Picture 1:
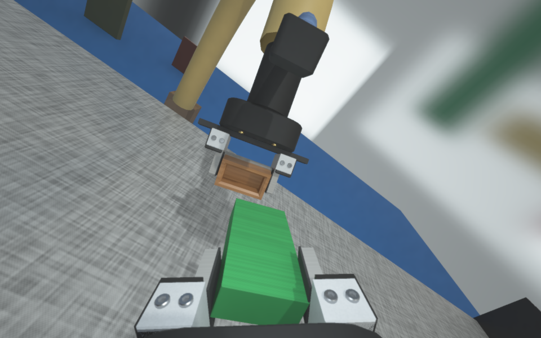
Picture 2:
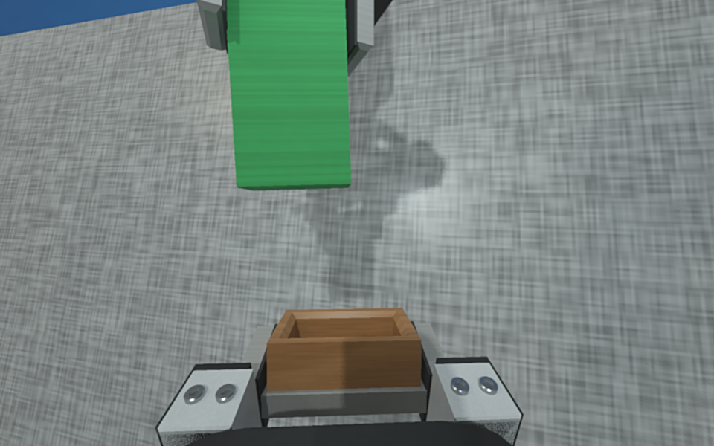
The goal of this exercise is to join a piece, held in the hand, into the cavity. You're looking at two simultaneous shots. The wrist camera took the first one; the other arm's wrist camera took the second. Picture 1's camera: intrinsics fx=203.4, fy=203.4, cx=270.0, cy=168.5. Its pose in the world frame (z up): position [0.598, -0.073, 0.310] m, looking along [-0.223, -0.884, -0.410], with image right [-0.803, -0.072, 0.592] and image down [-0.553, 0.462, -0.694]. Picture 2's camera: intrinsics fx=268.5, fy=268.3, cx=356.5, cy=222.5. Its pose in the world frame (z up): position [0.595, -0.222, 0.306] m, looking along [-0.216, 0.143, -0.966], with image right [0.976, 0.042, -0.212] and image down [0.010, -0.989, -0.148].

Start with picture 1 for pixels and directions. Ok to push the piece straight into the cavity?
No. Tilt the piece's tail end 2° left, pivoting on its tip. Move the piece 16.3 mm left and 6.3 mm towards the camera. Then guide it straight in.

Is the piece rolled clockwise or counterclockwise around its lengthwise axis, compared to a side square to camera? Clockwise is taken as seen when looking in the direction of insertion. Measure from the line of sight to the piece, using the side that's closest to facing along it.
Clockwise

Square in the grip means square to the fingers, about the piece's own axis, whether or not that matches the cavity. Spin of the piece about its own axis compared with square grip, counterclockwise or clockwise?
Clockwise
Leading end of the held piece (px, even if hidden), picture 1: (257, 214)
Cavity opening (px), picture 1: (242, 180)
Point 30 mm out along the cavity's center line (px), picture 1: (239, 193)
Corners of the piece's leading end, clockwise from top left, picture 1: (236, 198), (283, 211), (276, 229), (230, 217)
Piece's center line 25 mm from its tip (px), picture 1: (258, 234)
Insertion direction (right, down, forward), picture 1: [-0.04, -0.32, 0.95]
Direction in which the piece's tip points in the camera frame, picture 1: [-0.08, -0.32, 0.95]
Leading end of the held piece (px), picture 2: (298, 188)
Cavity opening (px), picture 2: (344, 322)
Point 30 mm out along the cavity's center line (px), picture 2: (344, 243)
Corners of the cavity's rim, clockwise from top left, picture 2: (296, 314), (392, 312), (402, 333), (286, 335)
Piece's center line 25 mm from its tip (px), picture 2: (295, 119)
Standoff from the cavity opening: 50.9 mm
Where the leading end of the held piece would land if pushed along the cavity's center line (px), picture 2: (299, 321)
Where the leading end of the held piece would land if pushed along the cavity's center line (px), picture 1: (258, 187)
